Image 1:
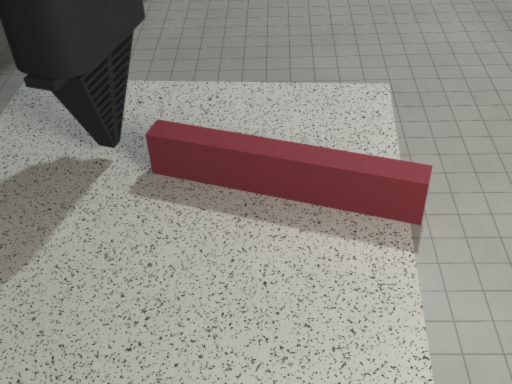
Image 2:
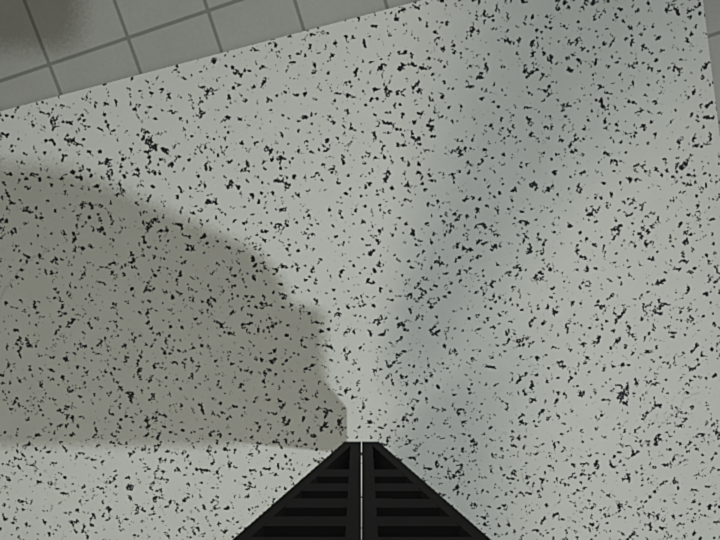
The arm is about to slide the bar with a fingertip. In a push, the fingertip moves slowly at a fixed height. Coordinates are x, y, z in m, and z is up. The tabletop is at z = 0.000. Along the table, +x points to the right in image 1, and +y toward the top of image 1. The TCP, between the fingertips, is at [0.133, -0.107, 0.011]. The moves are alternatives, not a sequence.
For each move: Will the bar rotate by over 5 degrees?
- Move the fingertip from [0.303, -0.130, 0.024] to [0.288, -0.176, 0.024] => Yes
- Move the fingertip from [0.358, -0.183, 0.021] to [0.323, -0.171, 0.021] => No
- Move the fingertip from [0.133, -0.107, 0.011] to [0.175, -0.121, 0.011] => No
